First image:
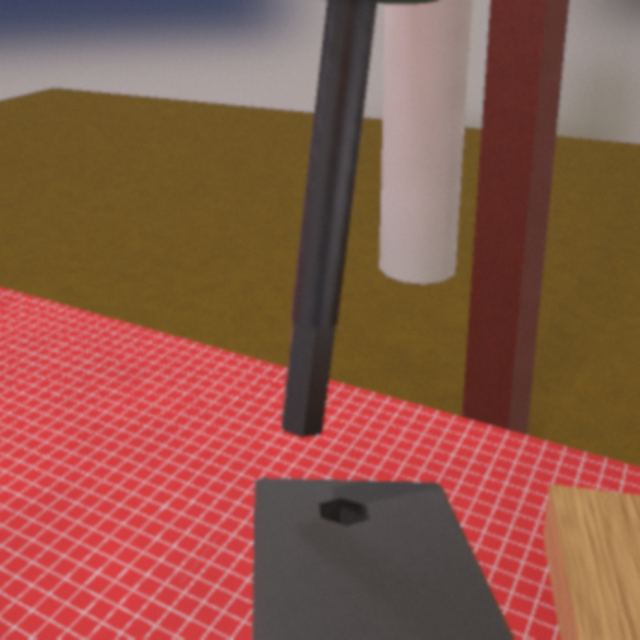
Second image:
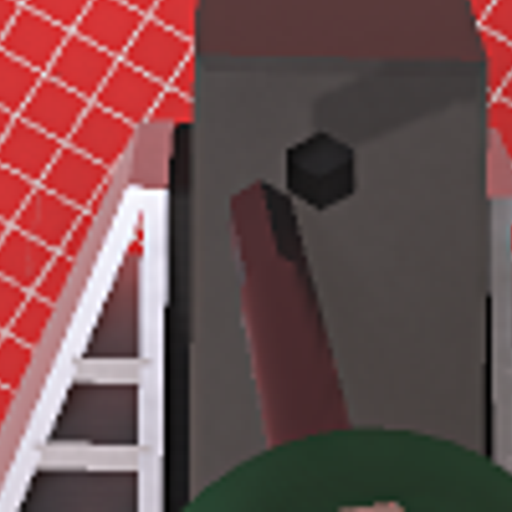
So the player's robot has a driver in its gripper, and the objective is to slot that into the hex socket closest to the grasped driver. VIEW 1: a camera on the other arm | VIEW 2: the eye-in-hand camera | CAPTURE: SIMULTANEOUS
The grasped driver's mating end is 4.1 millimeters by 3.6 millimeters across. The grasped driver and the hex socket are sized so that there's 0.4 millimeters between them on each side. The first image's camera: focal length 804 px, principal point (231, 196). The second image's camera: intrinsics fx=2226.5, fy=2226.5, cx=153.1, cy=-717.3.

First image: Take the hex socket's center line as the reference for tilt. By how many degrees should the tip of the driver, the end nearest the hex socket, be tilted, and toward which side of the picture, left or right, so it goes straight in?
5° to the right

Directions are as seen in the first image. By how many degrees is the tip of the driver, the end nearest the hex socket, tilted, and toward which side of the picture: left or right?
5° to the left

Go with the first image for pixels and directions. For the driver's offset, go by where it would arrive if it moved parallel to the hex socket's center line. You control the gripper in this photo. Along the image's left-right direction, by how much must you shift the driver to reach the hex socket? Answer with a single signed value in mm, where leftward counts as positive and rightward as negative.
-4 mm

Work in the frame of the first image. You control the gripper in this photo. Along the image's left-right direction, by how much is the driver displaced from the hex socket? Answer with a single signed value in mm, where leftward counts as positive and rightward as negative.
+4 mm

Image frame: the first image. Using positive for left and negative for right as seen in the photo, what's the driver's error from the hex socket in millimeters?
+4 mm
